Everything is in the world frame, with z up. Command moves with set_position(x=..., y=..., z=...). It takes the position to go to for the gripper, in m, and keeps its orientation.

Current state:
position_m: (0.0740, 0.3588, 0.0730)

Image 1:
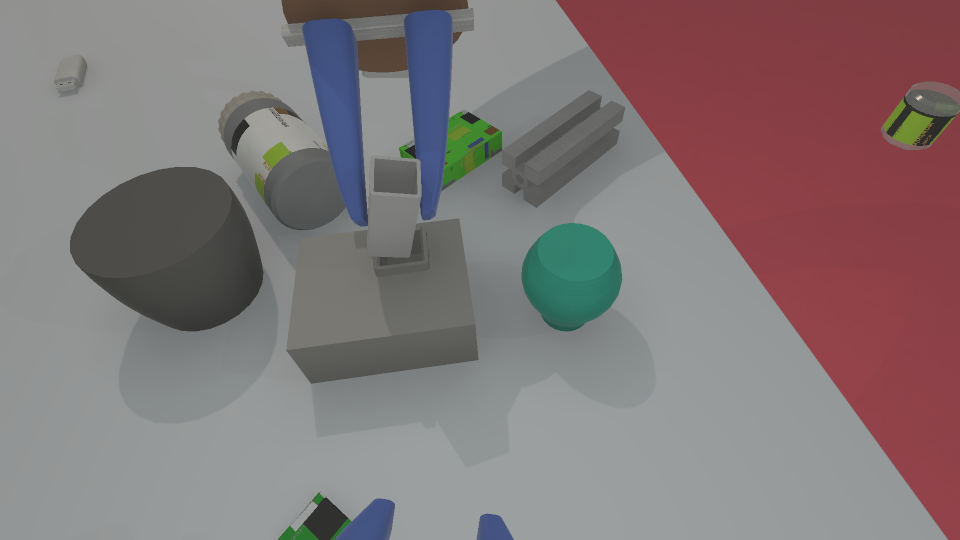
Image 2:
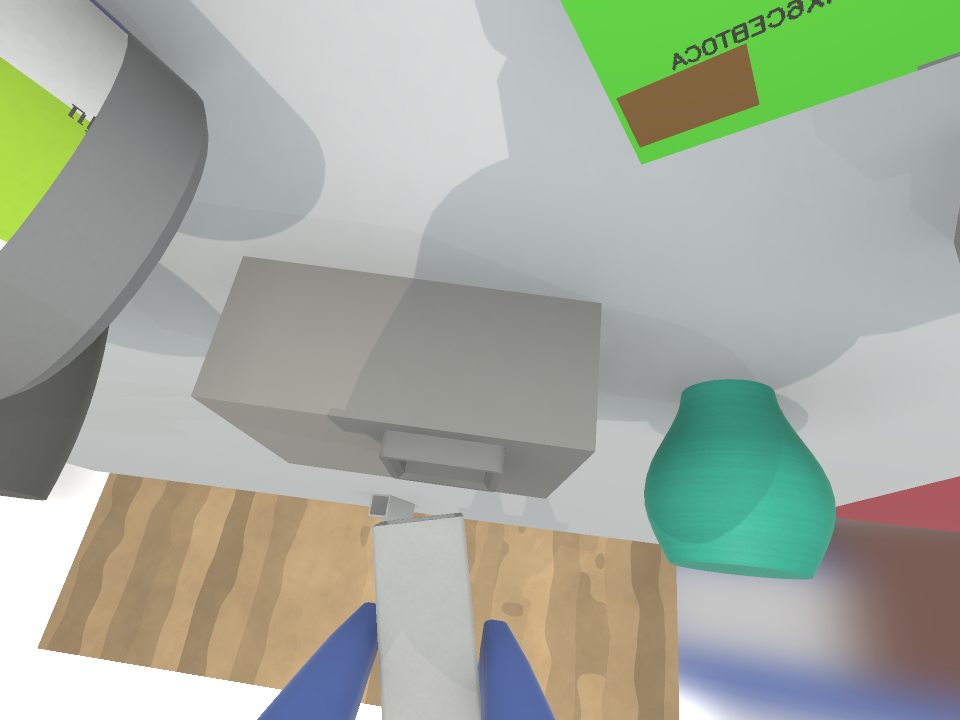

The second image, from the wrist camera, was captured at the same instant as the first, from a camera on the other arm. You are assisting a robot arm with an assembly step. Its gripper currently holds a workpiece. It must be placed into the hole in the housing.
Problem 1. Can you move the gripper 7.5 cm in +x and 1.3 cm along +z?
set_position(x=0.1490, y=0.3588, z=0.0860)
